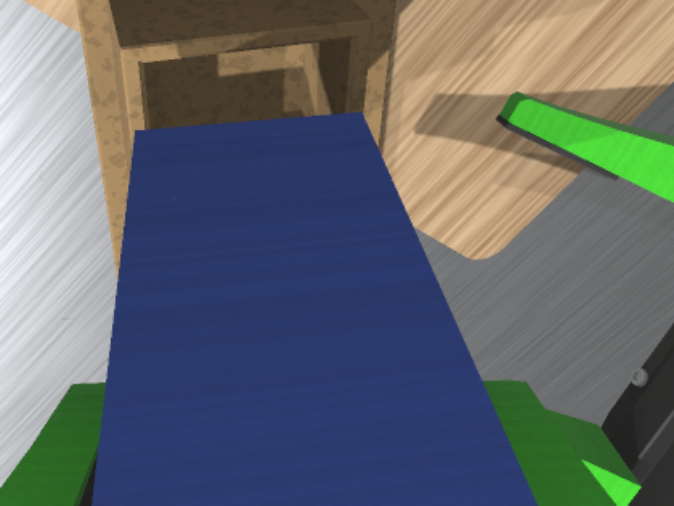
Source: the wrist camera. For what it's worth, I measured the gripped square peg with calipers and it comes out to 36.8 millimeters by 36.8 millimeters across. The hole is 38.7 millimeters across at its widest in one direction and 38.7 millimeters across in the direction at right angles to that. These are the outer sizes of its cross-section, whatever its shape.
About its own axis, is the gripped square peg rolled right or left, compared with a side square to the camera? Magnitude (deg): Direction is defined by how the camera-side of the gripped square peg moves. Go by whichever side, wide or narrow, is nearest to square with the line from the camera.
right, 4°
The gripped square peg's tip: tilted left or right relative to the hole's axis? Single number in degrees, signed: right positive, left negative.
9
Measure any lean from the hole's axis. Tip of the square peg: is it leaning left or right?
Right.
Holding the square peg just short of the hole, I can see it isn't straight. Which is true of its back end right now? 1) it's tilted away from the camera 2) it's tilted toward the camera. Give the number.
2
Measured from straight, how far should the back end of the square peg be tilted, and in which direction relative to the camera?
5°, away from the camera
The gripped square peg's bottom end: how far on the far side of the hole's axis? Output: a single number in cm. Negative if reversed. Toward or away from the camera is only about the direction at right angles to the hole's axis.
0.17
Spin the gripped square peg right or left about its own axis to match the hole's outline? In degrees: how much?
right, 2°
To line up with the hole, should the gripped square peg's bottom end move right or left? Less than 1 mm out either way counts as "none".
right
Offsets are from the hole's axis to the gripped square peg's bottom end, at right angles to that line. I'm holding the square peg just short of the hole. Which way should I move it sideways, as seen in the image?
Right.
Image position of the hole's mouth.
(253, 142)
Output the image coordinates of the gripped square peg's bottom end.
(254, 206)
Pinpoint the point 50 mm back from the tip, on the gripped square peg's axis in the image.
(293, 474)
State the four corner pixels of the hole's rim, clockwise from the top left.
(144, 65), (353, 40), (339, 203), (160, 235)
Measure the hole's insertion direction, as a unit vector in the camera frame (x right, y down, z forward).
[-0.29, -0.51, 0.81]
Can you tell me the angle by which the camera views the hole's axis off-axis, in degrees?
37°
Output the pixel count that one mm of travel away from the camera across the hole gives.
4.1
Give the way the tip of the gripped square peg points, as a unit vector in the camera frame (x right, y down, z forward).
[-0.12, -0.51, 0.85]
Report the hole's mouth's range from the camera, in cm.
13.3 cm
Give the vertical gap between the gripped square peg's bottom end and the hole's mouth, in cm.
1.54 cm
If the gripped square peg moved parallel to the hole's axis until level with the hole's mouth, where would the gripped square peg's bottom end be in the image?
(234, 158)
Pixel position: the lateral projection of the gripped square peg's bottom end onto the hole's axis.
(275, 189)
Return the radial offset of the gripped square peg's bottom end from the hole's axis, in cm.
0.50 cm
